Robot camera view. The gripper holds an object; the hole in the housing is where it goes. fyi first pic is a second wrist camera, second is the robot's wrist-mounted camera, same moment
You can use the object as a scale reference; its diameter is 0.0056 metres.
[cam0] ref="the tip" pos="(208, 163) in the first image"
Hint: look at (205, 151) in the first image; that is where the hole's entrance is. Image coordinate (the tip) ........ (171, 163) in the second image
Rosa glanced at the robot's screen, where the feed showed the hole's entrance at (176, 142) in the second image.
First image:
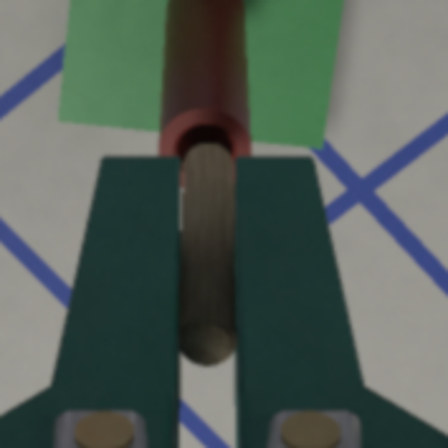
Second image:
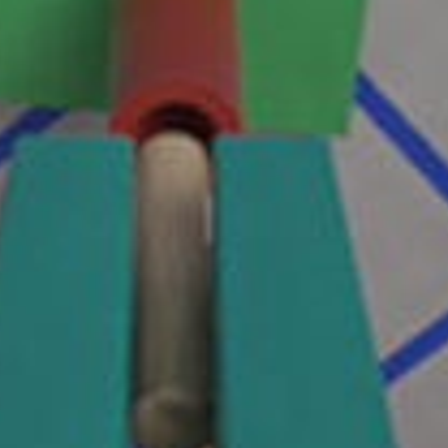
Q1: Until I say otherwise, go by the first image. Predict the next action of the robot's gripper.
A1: It's lined up and straight, so guide it straight in.
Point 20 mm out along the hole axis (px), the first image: (204, 243)
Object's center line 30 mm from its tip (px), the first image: (207, 314)
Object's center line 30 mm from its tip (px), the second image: (172, 387)
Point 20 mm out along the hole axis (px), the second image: (176, 280)
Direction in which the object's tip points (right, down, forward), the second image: [0.00, -0.26, 0.97]
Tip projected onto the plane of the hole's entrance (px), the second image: (171, 144)
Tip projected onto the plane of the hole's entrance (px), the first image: (208, 150)

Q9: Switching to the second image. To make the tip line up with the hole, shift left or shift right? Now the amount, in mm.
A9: 0 mm
